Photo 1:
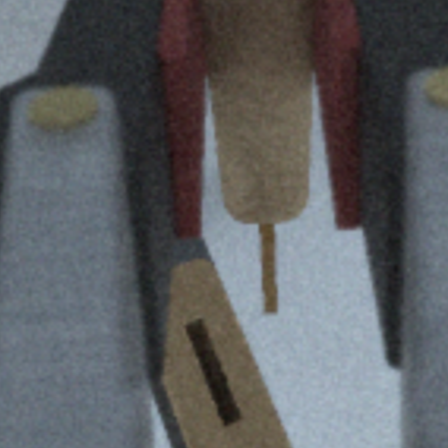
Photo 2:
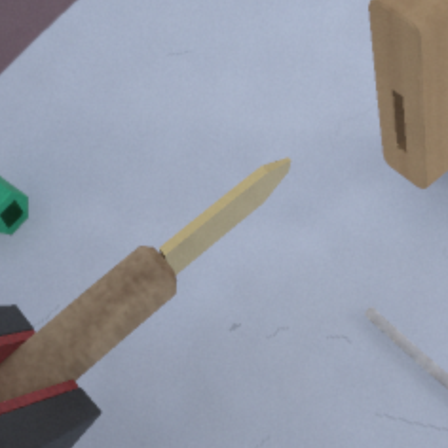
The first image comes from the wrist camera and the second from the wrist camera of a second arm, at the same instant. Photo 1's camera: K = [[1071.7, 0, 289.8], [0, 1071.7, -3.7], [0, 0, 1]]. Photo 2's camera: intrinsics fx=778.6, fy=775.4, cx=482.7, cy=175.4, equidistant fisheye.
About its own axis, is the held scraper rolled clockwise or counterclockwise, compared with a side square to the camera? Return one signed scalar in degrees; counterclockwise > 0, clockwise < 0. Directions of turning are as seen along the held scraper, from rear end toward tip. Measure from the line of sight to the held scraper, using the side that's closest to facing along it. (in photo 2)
16
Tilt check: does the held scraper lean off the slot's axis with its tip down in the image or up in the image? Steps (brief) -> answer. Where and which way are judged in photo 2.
Tip at (288, 164)
50 mm back along its center line: (118, 303)
If it were straight, that would be at (114, 298)
The difference has a component of 6.7 px down in the image
At about 4.74 px/mm, that's 6.7 / 4.74 = 1.4 mm
Its rear end leans asin(1.4 / 50) = 2° that way, so its tip points up in the image
Answer: up
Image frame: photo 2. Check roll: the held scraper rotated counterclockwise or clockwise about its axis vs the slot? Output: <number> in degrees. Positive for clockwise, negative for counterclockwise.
21
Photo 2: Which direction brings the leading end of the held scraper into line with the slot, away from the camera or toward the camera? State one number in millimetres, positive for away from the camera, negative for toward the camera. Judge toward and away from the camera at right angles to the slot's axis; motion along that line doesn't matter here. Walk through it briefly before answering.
Photo 2: tip at (288, 164), slot at (399, 122)
Photo 1: tip at (268, 275), slot at (212, 370)
Let g be the gap along the axis, d the offset away from photo 2's camera, and s the offset downward in photo 2
s ≈ -7.5 mm
In photo 2 it looks 26.0 mm out along the axis: 0.89 g + 0.45 d + 0.01 s = 26.0
In photo 1 it looks 13.3 mm out along the axis: 0.27 g + 0.9 d + 0.33 s = 13.3
Solving: g = 24.1 mm, d = 10.3 mm
Answer: -10.3
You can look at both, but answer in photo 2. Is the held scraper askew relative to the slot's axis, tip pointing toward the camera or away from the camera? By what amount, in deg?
away, 1 degree
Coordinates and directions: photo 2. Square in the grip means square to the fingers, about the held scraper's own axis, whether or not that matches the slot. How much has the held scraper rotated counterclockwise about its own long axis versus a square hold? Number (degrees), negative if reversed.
0
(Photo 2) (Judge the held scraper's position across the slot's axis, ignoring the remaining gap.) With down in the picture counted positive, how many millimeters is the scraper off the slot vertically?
-7.5 mm
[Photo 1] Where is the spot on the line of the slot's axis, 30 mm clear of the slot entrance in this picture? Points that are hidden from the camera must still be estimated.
(206, 314)
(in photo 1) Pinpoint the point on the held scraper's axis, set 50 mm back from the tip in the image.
(263, 133)
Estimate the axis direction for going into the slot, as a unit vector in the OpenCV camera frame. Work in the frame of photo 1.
[-0.03, 0.57, 0.82]
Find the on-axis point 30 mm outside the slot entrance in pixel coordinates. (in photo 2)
(300, 198)
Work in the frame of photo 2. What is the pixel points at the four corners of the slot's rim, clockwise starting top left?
(391, 89), (402, 96), (406, 153), (396, 146)
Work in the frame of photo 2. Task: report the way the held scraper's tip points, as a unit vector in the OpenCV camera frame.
[0.64, -0.59, 0.49]
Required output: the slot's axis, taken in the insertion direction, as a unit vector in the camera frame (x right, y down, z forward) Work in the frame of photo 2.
[0.66, -0.57, 0.49]
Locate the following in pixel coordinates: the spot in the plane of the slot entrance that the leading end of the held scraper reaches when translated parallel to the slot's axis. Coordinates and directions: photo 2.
(364, 108)
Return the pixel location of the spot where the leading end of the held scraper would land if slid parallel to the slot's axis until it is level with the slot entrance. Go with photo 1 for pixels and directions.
(266, 323)
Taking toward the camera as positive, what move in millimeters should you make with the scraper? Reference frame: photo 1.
8.0 mm
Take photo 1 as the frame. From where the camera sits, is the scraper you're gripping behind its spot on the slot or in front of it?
Behind
